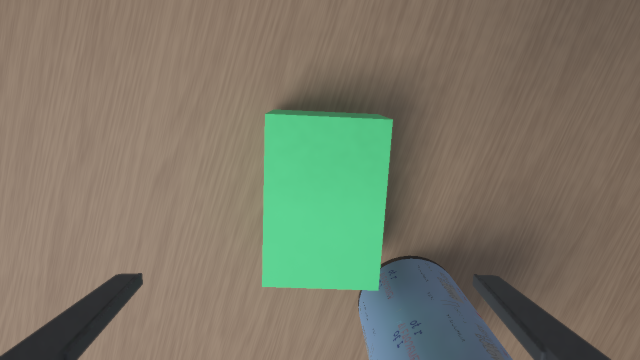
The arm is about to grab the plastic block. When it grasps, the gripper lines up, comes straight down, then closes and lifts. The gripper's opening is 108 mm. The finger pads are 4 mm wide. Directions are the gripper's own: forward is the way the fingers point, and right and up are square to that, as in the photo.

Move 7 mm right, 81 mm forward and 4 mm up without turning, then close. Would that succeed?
Yes.
